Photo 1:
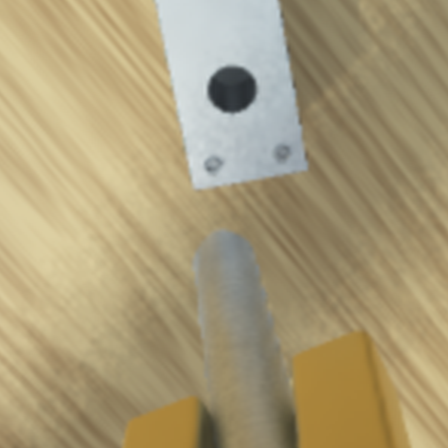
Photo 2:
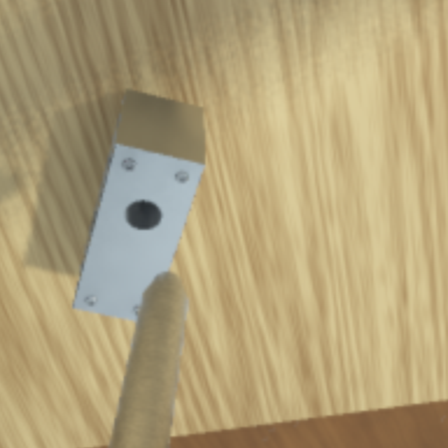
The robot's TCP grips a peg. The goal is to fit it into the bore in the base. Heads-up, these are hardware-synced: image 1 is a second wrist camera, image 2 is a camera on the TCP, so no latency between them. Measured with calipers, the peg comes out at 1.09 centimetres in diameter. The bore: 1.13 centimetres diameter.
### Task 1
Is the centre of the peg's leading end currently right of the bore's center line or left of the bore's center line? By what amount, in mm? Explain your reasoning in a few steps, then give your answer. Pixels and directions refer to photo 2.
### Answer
Tip at [168, 282], bore at [143, 215]
Gap along the axis ≈ 44.4 mm
Pushed straight in, it lands at [173, 178]
Its miss has a component of 27.1 px right
Scale that way ≈ 3.36 px/mm
Offset = 27.1 / 3.36 = 8.1 mm
Answer: 8.1 mm right

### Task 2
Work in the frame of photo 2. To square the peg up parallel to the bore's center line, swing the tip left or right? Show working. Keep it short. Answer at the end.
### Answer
Tip at [168, 282]
30 mm back along its center line: [150, 383]
If it were straight, that would be at [162, 384]
The difference has a component of 12.4 px left
At about 4.99 px/mm, that's 12.4 / 4.99 = 2.5 mm
Its back end leans asin(2.5 / 30) = 5° that way, so its tip points right
Answer: left

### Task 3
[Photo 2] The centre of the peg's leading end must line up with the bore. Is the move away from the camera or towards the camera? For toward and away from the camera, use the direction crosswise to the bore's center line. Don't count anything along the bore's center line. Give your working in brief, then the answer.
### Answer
Photo 2: tip at [168, 282], bore at [143, 215]
Photo 1: tip at [221, 246], bore at [232, 89]
Let g be the gap along the axis, d the offset away from photo 2's camera, and s the offset to the right in photo 2
s ≈ 8.0 mm
In photo 2 it looks 15.1 mm out along the axis: 0.6 g + 0.8 d - 0.02 s = 15.1
In photo 1 it looks 28.1 mm out along the axis: 0.29 g - 0.91 d + 0.29 s = 28.1
Solving: g = 44.4 mm, d = -14.2 mm
Answer: away
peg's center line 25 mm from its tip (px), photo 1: [234, 314]
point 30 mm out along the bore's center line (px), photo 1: [234, 134]
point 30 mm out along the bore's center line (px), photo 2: [135, 283]
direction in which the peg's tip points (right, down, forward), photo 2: [0.09, -0.47, 0.88]
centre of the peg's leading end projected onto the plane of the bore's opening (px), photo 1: [221, 157]
